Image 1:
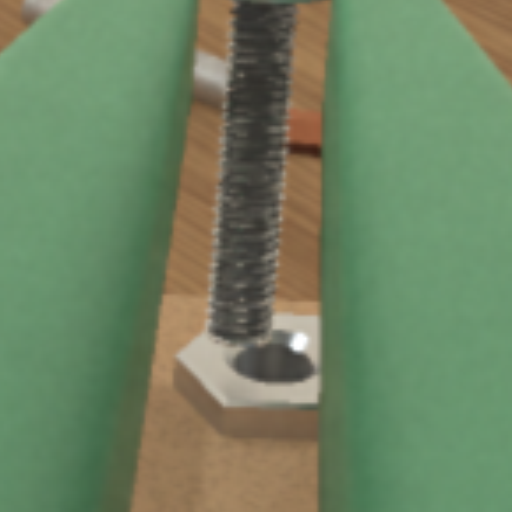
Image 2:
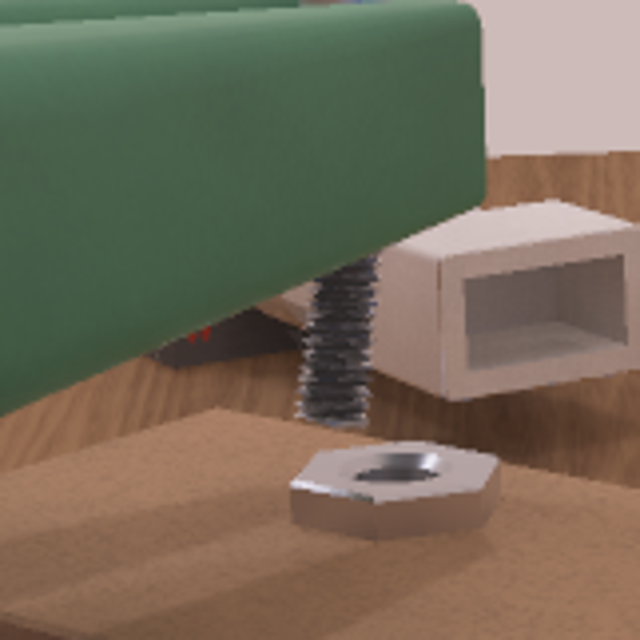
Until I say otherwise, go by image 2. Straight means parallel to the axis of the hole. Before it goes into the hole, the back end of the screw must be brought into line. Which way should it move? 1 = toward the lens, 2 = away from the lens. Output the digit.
1

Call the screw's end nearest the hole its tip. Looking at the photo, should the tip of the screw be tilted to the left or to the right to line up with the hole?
To the right.

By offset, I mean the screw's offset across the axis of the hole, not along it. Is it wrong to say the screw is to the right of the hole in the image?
Yes

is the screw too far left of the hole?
yes
